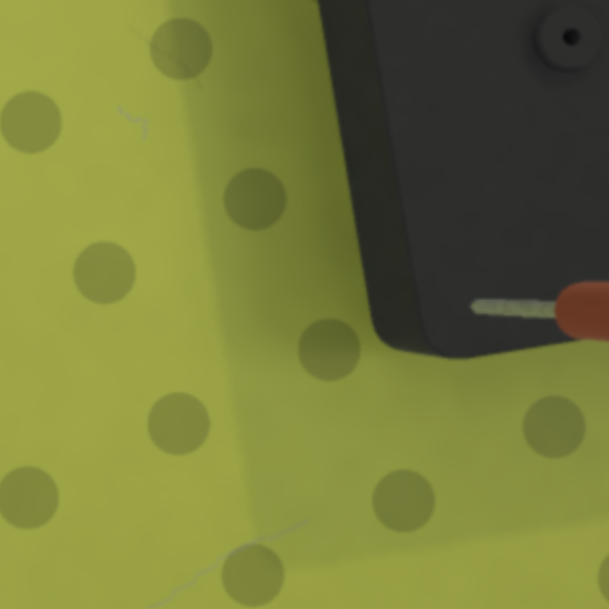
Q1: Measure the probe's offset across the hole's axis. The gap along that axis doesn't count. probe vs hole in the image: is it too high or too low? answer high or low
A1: low

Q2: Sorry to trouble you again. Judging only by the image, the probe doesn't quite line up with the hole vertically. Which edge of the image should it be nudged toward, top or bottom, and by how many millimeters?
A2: Top, 33.0 mm

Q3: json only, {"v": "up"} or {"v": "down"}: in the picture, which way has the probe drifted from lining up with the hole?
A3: {"v": "down"}

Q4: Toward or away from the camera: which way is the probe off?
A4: Toward the camera

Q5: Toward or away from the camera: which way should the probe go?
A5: Away from the camera

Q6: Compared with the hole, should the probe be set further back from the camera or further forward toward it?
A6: Further back
